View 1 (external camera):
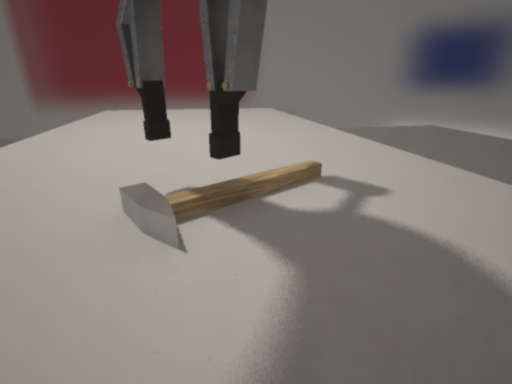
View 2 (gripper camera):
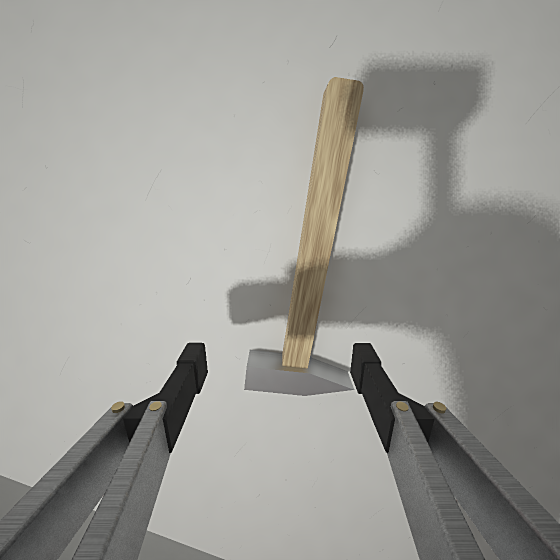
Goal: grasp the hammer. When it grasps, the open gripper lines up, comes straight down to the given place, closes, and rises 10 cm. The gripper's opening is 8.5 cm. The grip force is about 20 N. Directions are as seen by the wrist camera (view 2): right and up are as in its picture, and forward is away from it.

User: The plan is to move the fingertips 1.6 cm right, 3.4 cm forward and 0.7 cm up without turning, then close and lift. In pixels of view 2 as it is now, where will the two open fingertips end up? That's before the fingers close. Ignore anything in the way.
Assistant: (242, 334) and (361, 334)

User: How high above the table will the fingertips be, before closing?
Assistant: 1.7 cm

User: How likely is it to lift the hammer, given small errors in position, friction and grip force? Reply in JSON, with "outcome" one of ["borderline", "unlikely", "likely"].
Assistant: {"outcome": "borderline"}
